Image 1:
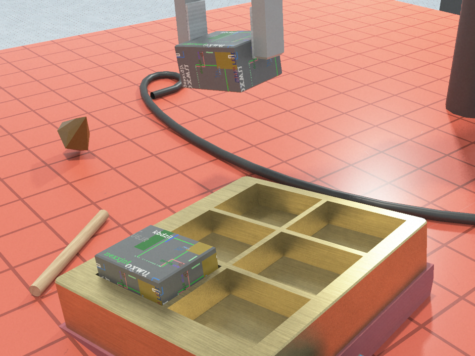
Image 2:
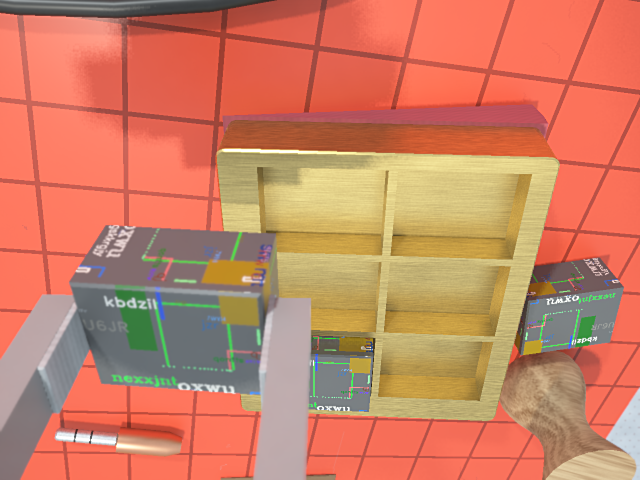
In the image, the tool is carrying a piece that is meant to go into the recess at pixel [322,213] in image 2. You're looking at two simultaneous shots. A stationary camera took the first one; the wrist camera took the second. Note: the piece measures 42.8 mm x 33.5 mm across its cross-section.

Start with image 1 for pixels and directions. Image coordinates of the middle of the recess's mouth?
[267, 203]
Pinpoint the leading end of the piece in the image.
[231, 81]
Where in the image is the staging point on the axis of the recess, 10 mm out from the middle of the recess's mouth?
[265, 186]
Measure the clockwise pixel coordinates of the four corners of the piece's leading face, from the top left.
[184, 87], [224, 71], [280, 74], [241, 92]
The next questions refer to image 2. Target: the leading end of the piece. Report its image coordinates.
[198, 279]
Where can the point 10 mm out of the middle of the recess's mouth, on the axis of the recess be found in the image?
[320, 228]
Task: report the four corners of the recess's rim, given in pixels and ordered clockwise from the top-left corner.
[256, 166], [388, 170], [382, 255], [261, 251]
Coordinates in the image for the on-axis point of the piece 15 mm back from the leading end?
[183, 319]
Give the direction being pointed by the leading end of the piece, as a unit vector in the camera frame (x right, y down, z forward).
[0.08, -0.59, 0.80]
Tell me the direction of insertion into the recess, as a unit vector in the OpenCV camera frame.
[0.05, -0.57, 0.82]
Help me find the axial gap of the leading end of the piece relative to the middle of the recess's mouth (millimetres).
59.3
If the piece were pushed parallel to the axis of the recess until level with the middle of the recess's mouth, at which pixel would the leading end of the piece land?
[235, 172]
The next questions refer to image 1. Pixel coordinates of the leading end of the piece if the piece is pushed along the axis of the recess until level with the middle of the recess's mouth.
[243, 182]
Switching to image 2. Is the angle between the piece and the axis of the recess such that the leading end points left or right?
Right
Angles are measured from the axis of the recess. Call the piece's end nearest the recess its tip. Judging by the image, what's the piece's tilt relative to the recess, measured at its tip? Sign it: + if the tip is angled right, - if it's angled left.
2°
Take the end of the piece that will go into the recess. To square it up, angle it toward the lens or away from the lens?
Away from the lens
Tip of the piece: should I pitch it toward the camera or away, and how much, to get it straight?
Away, 2°
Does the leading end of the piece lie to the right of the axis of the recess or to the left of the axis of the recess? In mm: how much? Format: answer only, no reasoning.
32.7 mm left
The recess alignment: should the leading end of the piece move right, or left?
Right
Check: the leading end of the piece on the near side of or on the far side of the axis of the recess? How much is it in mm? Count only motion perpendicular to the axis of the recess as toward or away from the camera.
8.8 mm to the near side
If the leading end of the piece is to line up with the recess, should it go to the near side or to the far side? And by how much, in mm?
8.8 mm to the far side
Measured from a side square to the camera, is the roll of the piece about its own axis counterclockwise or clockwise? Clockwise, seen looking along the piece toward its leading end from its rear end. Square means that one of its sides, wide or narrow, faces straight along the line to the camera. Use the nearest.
Counterclockwise
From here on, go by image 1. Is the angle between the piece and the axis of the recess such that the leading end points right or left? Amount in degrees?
3° right
